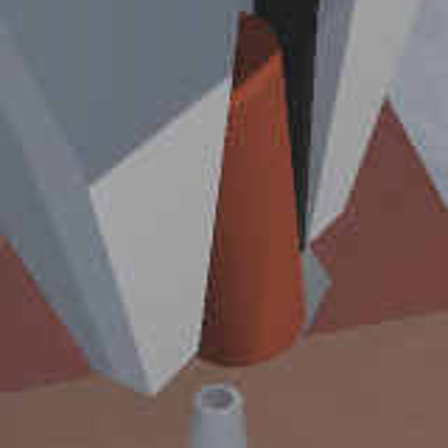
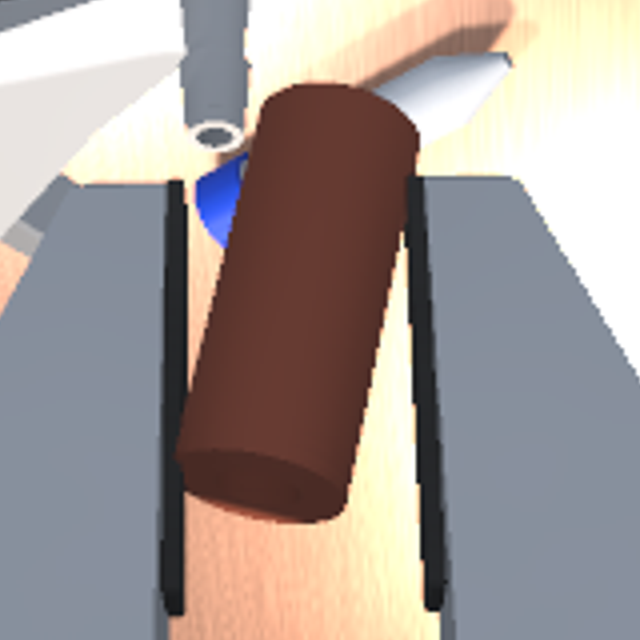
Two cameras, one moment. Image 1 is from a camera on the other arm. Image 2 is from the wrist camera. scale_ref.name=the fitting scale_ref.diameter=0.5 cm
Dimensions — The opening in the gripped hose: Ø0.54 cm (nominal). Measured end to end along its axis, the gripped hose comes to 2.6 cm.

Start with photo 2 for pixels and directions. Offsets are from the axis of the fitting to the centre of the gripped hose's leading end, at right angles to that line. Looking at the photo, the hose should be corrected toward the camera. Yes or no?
No
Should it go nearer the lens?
No
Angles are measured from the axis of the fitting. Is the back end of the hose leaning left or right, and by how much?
Left, 12.6°
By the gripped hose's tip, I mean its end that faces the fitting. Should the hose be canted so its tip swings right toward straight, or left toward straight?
Left
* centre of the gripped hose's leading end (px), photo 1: [242, 319]
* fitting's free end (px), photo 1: [218, 399]
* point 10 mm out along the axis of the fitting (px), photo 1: [218, 298]
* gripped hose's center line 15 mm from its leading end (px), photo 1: [221, 185]
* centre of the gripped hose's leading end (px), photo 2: [340, 127]
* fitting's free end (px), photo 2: [215, 137]
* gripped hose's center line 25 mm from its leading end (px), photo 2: [262, 468]
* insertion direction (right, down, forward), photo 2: [-0.02, -0.89, 0.46]
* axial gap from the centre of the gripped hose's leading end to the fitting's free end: 1.3 mm
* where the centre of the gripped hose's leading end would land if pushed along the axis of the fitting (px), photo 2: [339, 110]
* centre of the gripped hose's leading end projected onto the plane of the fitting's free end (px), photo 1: [241, 332]
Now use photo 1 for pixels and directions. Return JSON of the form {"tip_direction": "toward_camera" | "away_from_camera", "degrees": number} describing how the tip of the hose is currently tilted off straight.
{"tip_direction": "away_from_camera", "degrees": 10.6}
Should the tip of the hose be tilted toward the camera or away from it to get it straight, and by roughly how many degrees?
Toward the camera, 10.6°
